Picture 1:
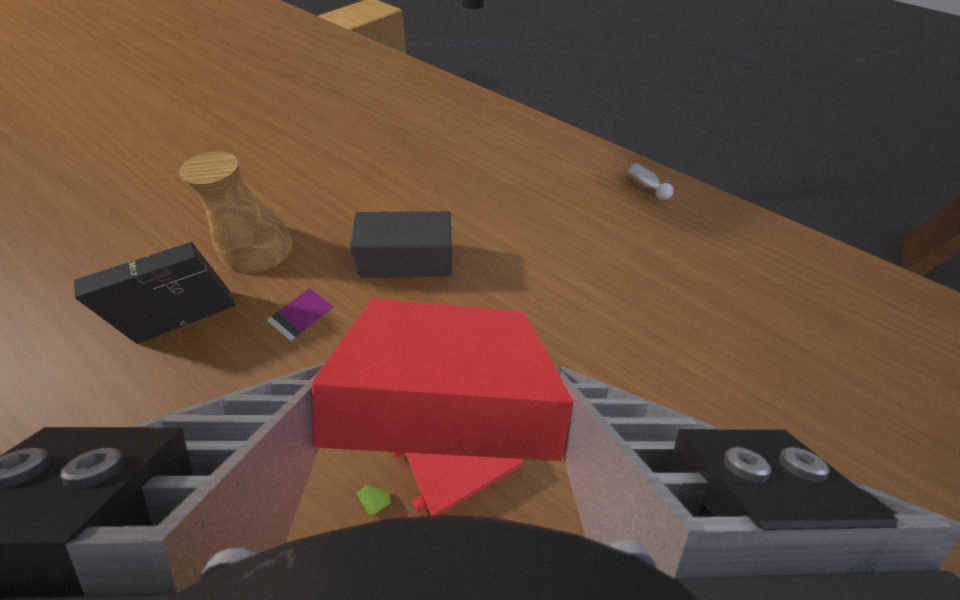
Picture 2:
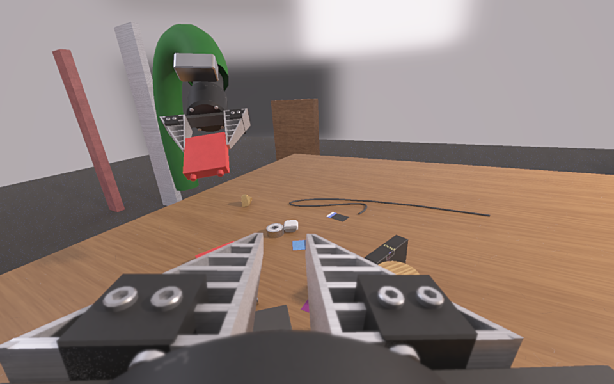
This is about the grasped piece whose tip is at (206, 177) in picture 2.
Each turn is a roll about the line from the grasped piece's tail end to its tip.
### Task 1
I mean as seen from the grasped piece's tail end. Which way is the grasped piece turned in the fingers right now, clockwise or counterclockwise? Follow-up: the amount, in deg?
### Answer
Clockwise, 3.8°
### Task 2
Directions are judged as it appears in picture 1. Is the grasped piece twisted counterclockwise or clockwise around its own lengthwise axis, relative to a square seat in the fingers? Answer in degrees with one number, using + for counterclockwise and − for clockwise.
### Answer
-3.8
